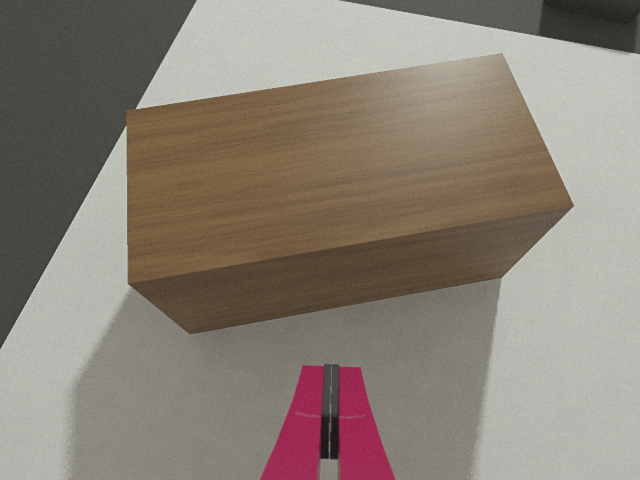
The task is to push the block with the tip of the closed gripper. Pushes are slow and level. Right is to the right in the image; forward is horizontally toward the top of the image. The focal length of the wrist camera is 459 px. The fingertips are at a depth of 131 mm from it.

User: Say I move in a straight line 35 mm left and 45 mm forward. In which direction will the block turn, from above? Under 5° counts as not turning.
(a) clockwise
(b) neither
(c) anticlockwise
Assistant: a

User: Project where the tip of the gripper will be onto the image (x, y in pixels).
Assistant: [221, 240]

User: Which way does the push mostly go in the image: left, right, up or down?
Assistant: up

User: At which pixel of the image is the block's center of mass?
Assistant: [335, 203]

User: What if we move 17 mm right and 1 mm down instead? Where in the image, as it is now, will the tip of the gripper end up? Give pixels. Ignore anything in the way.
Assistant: [389, 384]
